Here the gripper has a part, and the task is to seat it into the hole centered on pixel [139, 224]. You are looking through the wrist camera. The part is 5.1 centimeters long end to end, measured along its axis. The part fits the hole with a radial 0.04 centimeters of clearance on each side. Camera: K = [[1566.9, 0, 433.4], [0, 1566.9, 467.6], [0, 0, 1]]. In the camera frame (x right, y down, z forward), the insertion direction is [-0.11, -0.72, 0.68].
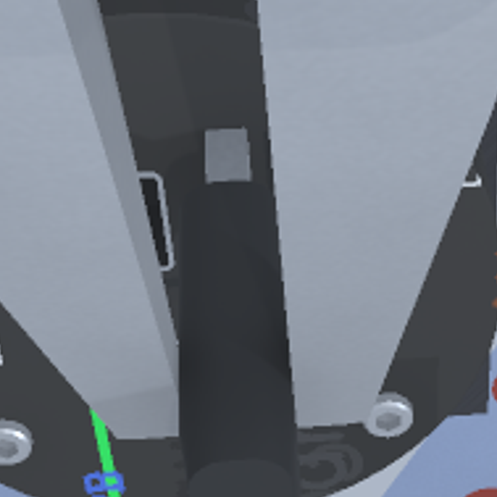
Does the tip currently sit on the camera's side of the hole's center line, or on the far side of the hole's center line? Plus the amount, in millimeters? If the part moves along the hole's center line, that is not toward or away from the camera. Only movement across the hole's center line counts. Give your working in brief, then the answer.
Tip at [230, 173], hole at [139, 224]
Gap along the axis ≈ 0.2 mm
Pushed straight in, it lands at [230, 172]
Its miss has a component of 53.8 px towards the camera
Scale that way ≈ 7.28 px/mm
Offset = 53.8 / 7.28 = 7.4 mm
Final answer: Camera's side, 7.4 mm
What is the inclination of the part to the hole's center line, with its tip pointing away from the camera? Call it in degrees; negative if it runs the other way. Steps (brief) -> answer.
Tip at [230, 173]
30 mm back along its center line: [237, 356]
If it were straight, that would be at [236, 356]
The difference has a component of 0.1 px towards the camera
At about 7.62 px/mm, that's 0.1 / 7.62 = 0.0 mm
Its rear end leans asin(0.0 / 30) = 0° that way
Final answer: 0
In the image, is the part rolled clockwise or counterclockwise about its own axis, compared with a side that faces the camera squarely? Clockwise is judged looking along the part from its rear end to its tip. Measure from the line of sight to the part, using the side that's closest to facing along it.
Counterclockwise
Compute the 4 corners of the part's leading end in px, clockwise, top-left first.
[204, 129], [246, 126], [254, 216], [215, 218]
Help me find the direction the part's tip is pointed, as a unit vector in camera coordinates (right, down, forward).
[-0.11, -0.72, 0.68]
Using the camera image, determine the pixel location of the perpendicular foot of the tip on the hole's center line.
[139, 224]
